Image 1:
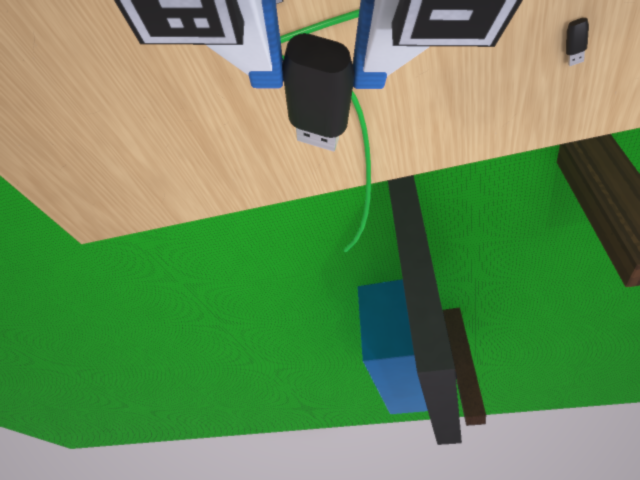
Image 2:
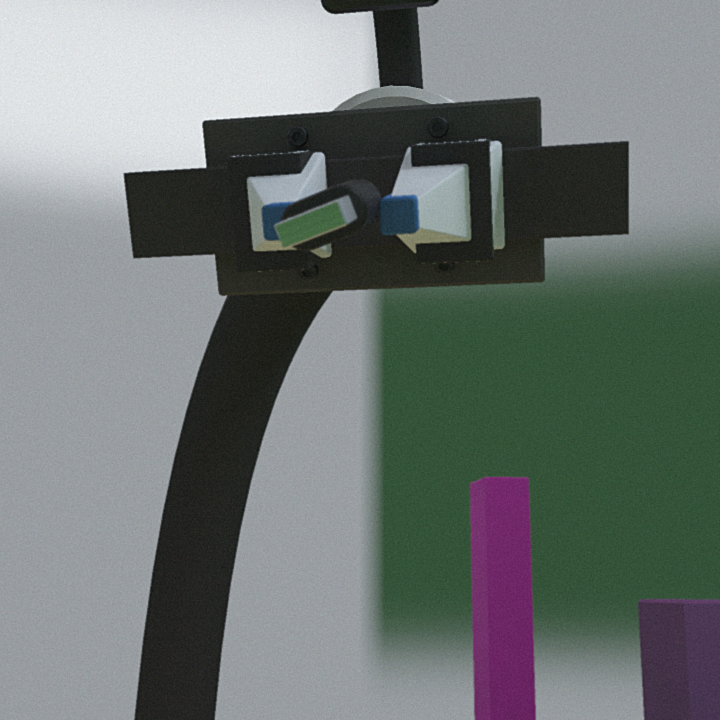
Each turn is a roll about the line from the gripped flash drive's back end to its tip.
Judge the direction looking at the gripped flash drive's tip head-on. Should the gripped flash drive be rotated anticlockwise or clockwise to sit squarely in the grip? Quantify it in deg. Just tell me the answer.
17.7° clockwise

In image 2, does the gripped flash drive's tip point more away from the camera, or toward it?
toward
